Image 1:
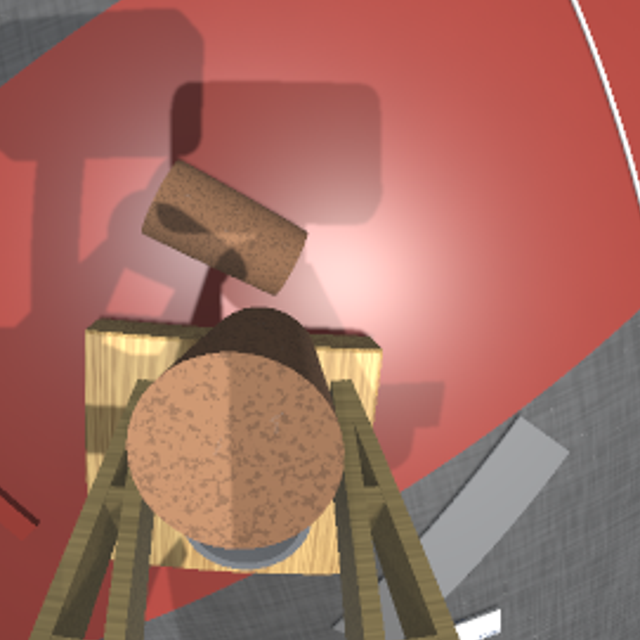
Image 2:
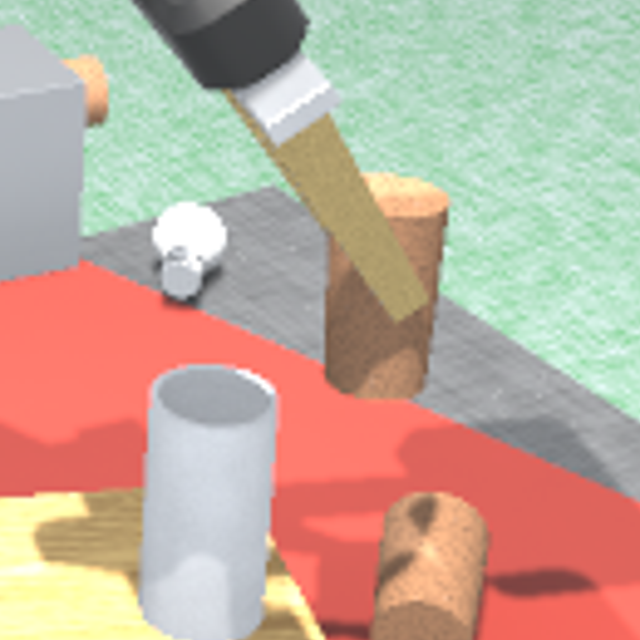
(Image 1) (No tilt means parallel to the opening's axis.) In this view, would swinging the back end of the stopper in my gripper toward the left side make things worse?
Yes

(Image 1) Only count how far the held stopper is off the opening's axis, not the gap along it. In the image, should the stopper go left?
Yes

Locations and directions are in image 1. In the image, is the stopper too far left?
No

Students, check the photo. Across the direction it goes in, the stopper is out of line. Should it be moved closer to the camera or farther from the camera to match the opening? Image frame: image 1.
Farther

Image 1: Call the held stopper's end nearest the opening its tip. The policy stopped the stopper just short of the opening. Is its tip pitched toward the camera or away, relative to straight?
Its tip is pitched away from the camera.
